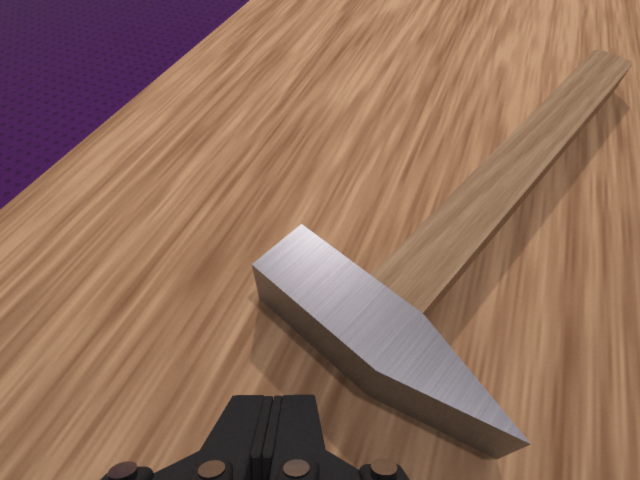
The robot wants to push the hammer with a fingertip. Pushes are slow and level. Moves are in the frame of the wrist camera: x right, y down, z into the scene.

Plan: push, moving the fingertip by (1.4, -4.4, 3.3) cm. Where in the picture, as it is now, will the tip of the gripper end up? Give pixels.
(325, 248)

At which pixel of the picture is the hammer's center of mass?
(387, 296)

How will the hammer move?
It slides, and turns clockwise by about 30° (seen from above).

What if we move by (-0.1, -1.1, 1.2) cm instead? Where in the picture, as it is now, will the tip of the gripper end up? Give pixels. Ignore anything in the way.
(275, 364)
